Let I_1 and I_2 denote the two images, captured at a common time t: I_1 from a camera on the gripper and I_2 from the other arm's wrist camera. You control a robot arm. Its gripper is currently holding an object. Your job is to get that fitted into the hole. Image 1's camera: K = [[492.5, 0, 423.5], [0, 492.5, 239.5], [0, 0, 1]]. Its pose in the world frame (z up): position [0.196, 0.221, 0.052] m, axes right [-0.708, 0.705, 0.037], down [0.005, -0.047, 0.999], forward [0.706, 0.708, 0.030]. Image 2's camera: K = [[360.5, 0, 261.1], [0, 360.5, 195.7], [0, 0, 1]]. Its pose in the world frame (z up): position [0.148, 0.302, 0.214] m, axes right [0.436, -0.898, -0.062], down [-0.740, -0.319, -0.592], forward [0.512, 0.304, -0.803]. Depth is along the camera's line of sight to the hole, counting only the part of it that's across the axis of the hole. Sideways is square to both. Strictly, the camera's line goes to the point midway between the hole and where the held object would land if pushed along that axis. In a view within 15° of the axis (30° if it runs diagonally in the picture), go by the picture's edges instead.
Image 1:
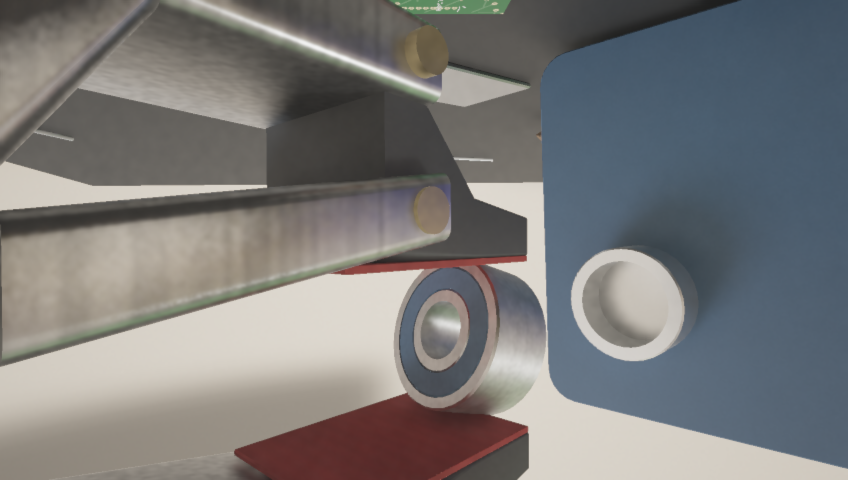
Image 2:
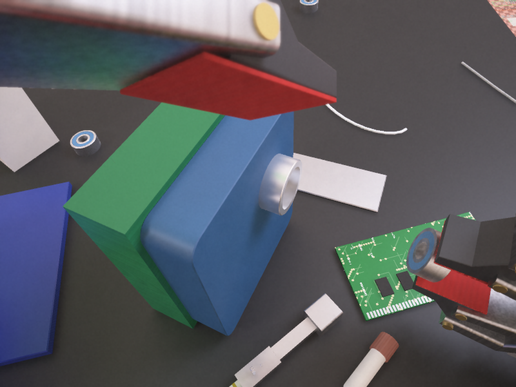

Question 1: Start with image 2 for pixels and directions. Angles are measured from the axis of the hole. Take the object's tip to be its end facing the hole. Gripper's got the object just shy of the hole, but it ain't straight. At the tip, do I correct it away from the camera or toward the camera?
Away

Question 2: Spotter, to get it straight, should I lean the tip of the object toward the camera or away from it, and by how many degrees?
Away from the camera, 19°

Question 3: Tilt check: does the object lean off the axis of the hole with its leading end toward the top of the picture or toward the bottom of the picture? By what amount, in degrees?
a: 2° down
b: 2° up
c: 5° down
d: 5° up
d

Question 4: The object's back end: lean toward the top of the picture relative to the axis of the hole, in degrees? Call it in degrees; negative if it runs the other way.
-5

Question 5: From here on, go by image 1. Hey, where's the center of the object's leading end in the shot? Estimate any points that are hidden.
(487,340)

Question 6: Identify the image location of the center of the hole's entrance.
(622,304)

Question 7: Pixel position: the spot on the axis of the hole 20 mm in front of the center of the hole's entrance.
(585,316)

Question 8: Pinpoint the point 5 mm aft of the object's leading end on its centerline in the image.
(464,335)

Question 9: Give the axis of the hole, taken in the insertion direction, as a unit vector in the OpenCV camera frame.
[0.70, -0.05, 0.71]

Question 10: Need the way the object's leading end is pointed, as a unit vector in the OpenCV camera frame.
[0.75, 0.27, 0.60]

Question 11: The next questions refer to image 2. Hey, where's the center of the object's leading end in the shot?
(420,250)

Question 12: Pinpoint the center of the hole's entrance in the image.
(291,188)

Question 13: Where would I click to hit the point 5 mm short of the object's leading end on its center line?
(431,254)

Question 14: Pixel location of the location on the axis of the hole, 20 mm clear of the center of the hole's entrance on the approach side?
(330,201)

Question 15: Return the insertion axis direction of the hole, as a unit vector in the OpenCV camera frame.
[-0.90, -0.32, 0.30]

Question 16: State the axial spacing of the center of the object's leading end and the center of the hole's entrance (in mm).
63.6 mm

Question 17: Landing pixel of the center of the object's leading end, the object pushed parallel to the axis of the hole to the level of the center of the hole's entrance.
(286,202)

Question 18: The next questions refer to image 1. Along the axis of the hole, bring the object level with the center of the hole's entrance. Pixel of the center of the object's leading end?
(648,289)

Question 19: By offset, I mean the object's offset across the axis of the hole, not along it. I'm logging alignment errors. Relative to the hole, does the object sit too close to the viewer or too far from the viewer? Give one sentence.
It sits too close to the viewer.
